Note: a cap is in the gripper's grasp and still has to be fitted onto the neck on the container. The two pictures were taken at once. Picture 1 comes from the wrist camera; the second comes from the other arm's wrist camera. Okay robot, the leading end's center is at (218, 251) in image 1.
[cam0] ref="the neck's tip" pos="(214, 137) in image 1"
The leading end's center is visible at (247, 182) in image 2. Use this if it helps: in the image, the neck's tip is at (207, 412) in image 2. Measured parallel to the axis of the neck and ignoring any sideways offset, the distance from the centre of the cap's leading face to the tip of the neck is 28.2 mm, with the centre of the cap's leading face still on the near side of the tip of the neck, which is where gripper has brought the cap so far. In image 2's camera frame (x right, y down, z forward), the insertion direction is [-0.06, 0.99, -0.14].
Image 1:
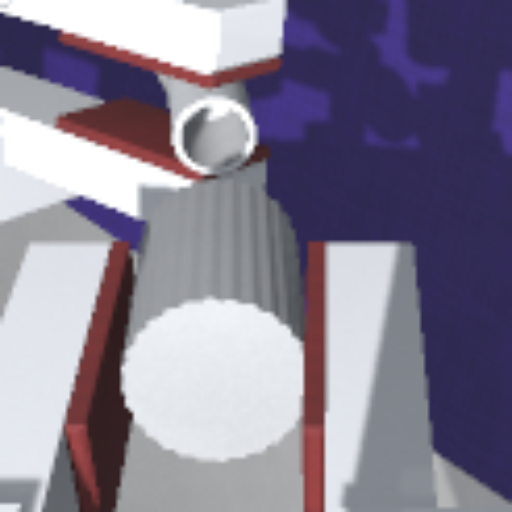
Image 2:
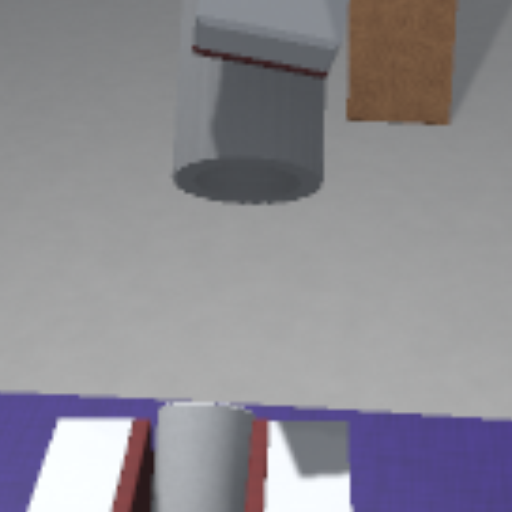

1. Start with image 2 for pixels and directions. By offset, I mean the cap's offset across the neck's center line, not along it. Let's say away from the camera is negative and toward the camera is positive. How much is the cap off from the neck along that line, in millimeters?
+1.6 mm

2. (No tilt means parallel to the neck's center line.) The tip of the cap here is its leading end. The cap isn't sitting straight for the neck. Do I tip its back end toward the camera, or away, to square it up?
Away

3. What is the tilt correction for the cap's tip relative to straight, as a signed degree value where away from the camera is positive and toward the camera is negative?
-5°

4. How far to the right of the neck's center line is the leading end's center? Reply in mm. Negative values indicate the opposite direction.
2.7
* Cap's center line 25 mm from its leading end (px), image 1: (216, 361)
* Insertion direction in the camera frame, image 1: [-0.14, -0.51, 0.85]
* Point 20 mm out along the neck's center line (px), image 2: (219, 248)
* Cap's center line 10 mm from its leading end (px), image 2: (250, 105)
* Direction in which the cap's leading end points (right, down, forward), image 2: [-0.03, 1.00, -0.06]
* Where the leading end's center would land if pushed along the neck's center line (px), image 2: (231, 410)
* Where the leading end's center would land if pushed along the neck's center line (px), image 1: (203, 156)

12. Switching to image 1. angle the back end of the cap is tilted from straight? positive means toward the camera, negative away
+3°

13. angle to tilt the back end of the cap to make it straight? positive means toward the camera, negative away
-3°
